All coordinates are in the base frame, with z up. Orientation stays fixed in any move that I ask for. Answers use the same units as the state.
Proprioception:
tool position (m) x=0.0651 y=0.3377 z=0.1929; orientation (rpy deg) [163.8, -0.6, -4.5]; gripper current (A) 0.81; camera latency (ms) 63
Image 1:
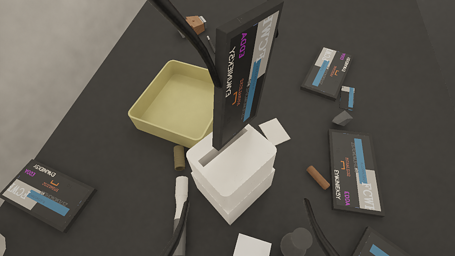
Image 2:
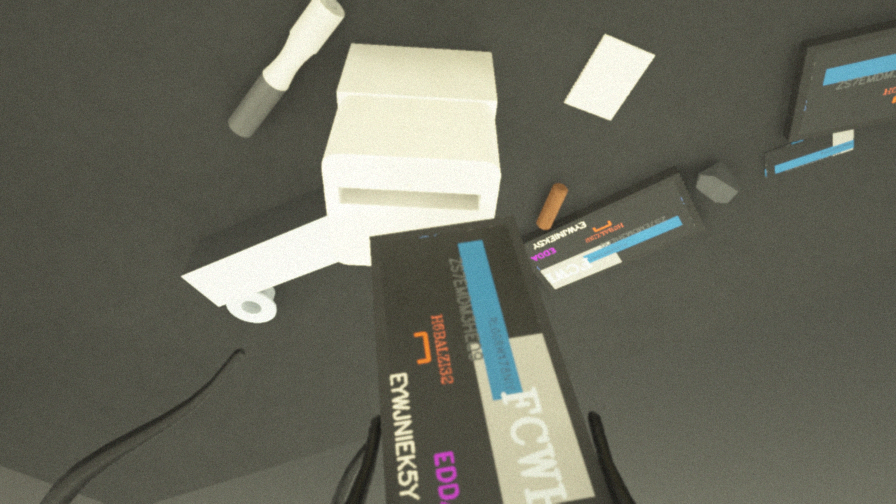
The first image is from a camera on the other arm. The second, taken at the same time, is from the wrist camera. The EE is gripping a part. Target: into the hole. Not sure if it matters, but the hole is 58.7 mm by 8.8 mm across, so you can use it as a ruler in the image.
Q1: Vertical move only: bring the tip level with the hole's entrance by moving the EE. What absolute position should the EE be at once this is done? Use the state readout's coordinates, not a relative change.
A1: x=0.0651 y=0.3377 z=0.1773
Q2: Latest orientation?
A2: [163.8, -0.6, -4.5]
